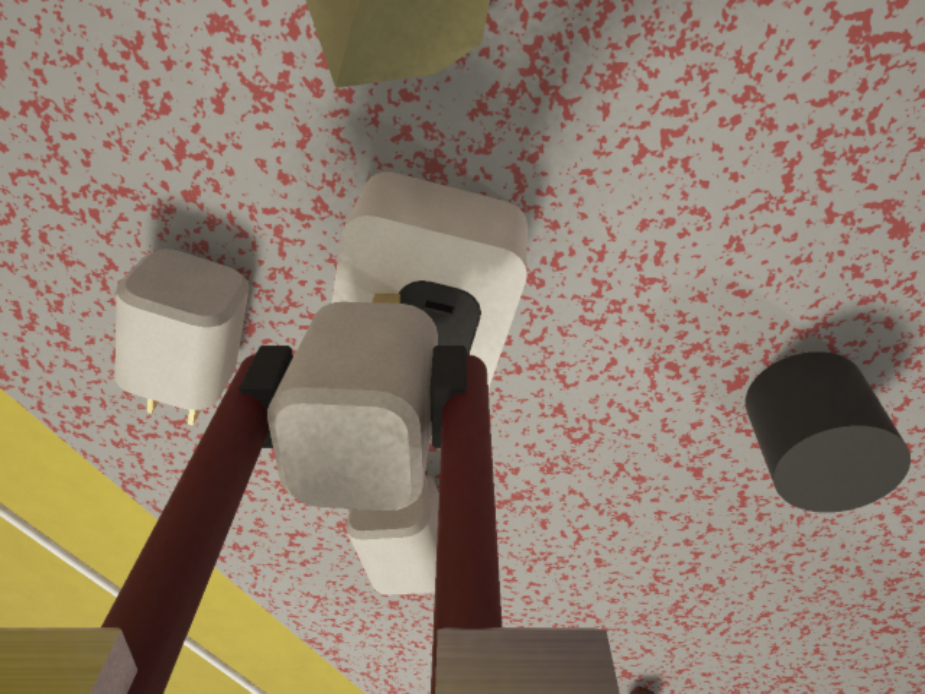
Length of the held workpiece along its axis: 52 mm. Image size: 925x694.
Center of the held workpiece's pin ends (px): (389, 317)
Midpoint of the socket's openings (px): (433, 327)
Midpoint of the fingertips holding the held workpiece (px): (365, 374)
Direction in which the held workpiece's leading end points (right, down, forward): [0.07, -0.54, 0.84]
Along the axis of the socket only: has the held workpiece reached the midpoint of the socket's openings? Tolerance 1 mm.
Yes
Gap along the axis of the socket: 0.7 mm
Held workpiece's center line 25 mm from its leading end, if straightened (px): (370, 382)
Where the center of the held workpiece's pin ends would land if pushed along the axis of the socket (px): (390, 316)
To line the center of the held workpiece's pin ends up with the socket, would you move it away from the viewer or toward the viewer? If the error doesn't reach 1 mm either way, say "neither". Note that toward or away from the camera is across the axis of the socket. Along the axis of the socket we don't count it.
neither
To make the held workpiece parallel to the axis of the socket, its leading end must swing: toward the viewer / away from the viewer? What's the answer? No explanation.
Toward
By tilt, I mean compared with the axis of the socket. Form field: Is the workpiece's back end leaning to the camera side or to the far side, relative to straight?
The back end leans 4° to the camera side.
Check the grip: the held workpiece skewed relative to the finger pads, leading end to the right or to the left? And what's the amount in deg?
Right, 4°
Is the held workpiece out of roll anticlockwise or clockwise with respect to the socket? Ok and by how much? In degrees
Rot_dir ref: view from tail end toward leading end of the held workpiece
Anticlockwise, 14°
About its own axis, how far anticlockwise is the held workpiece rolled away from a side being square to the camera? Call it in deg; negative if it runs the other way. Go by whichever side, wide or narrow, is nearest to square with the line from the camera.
18
